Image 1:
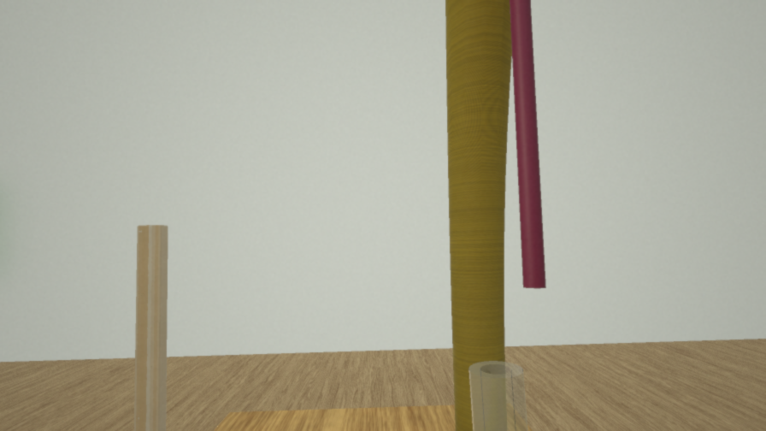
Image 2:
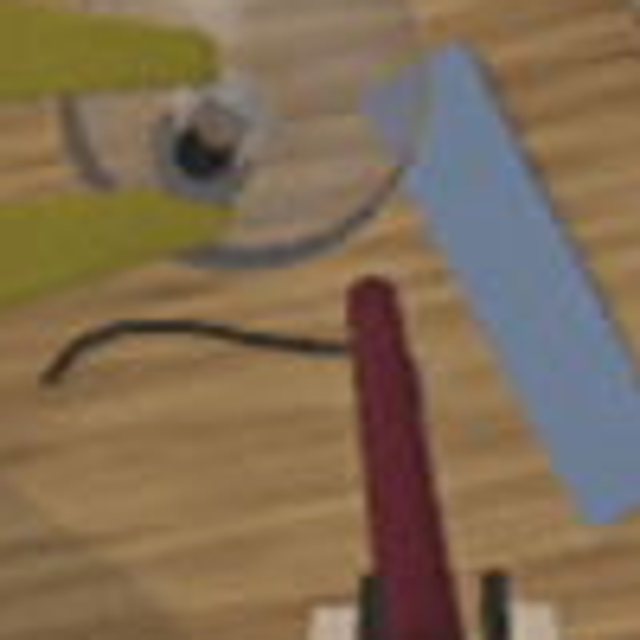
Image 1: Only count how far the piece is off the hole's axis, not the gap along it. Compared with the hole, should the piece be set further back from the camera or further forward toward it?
Further forward
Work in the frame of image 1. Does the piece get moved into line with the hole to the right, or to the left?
left
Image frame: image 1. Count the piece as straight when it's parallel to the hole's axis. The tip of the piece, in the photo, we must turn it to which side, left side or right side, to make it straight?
right
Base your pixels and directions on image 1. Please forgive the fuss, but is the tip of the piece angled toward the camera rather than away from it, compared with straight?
Yes
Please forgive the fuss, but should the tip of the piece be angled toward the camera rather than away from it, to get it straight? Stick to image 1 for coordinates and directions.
No
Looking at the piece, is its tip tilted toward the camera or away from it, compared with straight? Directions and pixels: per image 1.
toward
